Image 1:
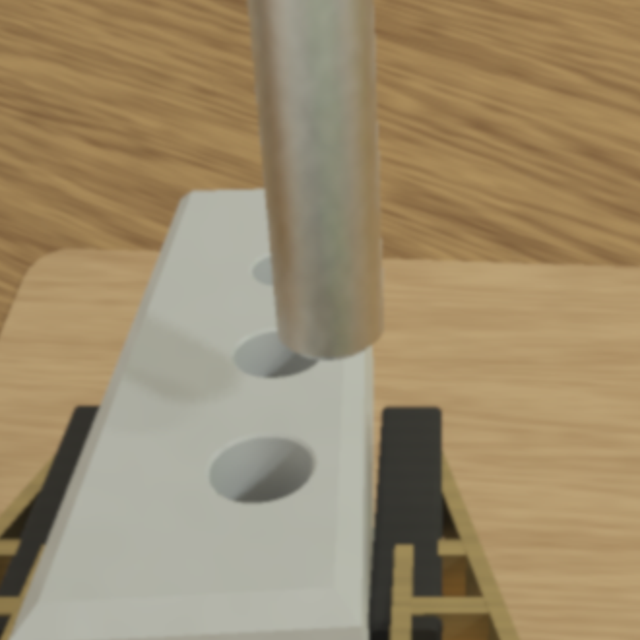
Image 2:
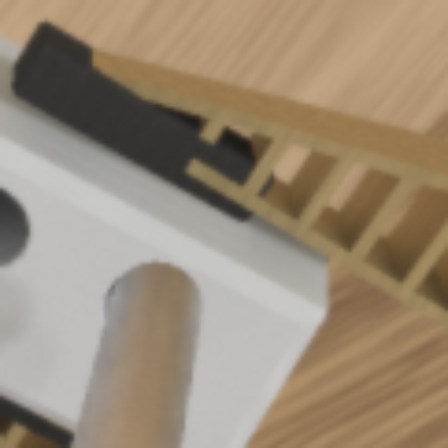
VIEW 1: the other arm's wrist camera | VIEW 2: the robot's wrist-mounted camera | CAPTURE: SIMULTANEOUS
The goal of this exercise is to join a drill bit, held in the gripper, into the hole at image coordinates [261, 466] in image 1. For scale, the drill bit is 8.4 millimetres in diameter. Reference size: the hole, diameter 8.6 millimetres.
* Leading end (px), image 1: (331,337)
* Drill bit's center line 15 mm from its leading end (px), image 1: (320,160)
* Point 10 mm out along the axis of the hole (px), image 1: (250,365)
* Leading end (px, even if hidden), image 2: (158,301)
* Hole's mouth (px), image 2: (146,312)
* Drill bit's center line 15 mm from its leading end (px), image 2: (144,367)
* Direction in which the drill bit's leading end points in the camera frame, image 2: [-0.04, -0.47, 0.88]
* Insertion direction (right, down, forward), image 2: [-0.04, -0.47, 0.88]
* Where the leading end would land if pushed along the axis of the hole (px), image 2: (168,255)
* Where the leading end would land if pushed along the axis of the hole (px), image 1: (339,456)

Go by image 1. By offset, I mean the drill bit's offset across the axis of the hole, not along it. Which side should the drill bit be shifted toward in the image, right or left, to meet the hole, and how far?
Left, 6.5 mm
